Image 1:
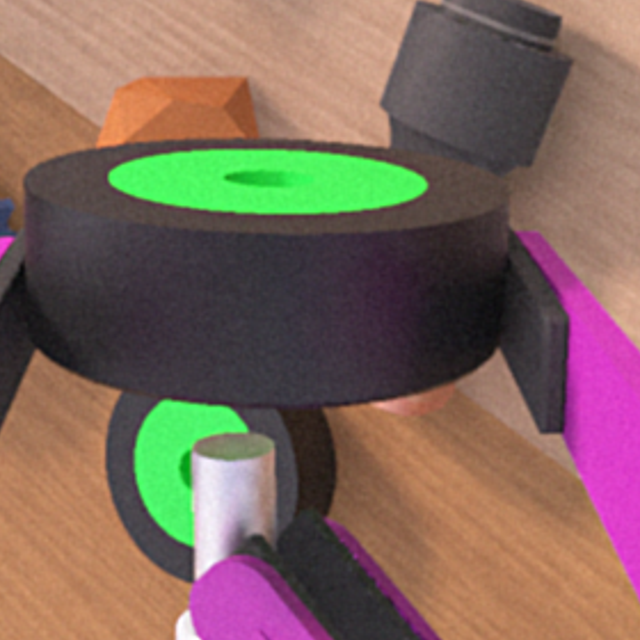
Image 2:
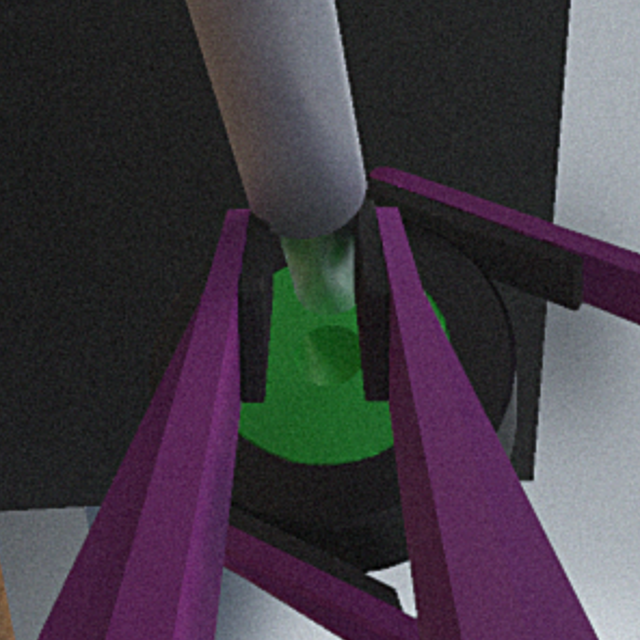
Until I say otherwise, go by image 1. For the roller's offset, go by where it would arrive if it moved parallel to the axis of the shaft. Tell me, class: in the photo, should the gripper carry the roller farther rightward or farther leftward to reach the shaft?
It should carry it farther leftward.

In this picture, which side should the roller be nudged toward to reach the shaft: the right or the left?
It should be nudged toward the left.

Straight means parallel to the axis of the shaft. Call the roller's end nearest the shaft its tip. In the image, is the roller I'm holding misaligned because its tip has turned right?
No

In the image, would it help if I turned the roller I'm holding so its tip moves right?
Yes

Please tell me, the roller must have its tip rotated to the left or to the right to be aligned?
To the right.
